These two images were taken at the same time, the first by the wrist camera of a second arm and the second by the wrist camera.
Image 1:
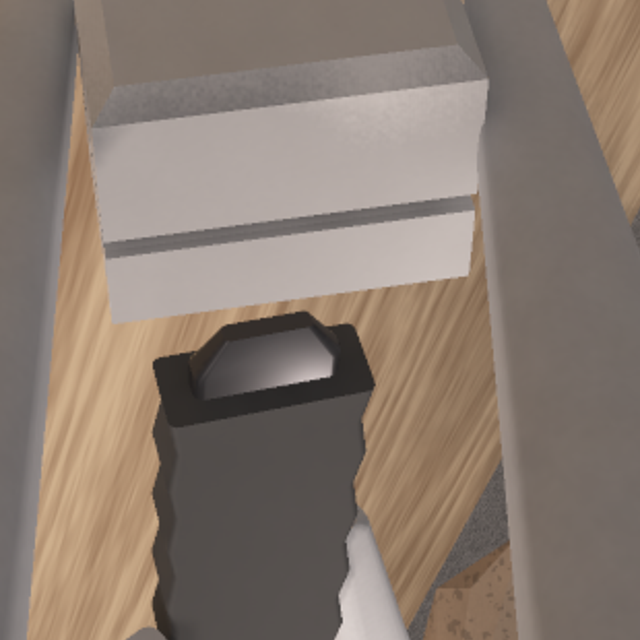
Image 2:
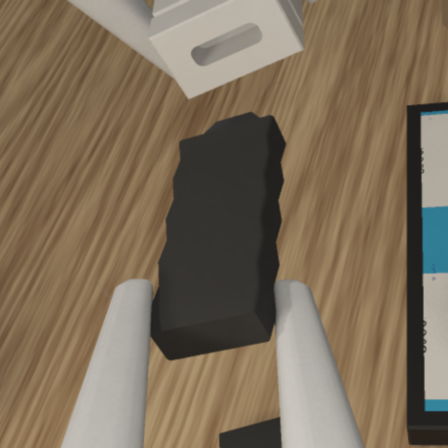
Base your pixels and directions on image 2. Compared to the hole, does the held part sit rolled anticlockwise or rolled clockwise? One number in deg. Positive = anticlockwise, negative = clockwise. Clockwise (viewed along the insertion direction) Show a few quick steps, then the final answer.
Across its leading end, its midline runs from [215, 125] to [254, 114]
Matched to the hole, that would run from [216, 127] to [253, 113]
So it's rolled about 5° clockwise
Answer: -5

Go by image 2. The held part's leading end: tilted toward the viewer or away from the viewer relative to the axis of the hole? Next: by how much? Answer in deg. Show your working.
Leading end at [234, 120]
50 mm back along its center line: [212, 314]
If it were straight, that would be at [227, 309]
The difference has a component of 5.8 px away from the viewer
At about 4.21 px/mm, that's 5.8 / 4.21 = 1.4 mm
Its rear end leans asin(1.4 / 50) = 2° that way, so its leading end points toward the viewer
Answer: 2° toward

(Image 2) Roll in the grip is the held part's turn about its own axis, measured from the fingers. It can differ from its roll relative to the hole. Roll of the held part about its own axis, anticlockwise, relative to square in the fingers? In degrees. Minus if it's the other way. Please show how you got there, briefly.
Across its leading end, its midline runs from [215, 125] to [254, 114]
Square in the fingers, that would run from [214, 119] to [255, 121]
So it's rolled about 23° anticlockwise
Answer: 23

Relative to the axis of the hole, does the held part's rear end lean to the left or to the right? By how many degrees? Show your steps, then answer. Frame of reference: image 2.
Leading end at [234, 120]
50 mm back along its center line: [212, 314]
If it were straight, that would be at [227, 309]
The difference has a component of 14.2 px to the left
At about 6.3 px/mm, that's 14.2 / 6.3 = 2.3 mm
Its rear end leans asin(2.3 / 50) = 3° that way, so its leading end points to the right
Answer: 3° left

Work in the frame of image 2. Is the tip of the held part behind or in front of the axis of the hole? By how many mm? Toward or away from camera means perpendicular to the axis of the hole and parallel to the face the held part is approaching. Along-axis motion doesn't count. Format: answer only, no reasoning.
4.2 mm behind
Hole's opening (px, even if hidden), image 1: [273, 219]
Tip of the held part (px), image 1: [267, 326]
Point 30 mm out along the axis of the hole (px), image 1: [275, 434]
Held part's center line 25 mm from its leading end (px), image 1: [256, 483]
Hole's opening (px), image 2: [226, 45]
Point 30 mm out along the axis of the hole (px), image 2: [221, 132]
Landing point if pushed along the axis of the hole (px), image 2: [237, 62]
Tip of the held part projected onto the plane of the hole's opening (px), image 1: [265, 174]
